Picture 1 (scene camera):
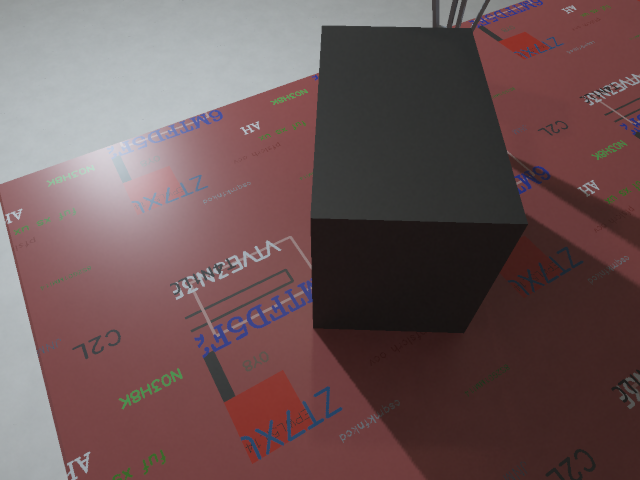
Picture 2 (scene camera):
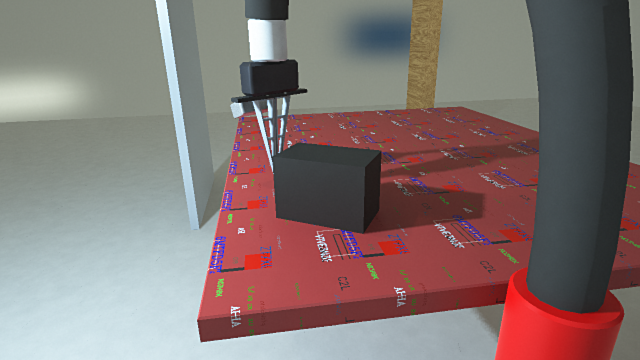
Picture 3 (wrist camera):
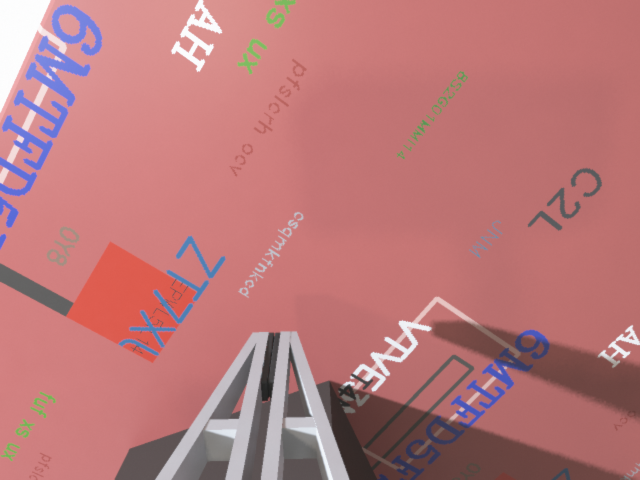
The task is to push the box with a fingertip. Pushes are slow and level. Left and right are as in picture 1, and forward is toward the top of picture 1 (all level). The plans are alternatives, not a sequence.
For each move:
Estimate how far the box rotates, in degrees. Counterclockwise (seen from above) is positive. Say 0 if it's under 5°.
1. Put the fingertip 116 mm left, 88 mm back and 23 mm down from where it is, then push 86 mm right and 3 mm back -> -35
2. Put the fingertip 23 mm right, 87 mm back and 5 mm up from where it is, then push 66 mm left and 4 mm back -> 29
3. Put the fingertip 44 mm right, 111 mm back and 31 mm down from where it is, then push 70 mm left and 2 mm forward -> 0
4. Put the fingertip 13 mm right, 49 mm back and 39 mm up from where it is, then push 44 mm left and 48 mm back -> 15
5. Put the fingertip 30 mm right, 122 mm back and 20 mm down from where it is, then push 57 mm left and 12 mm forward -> 0
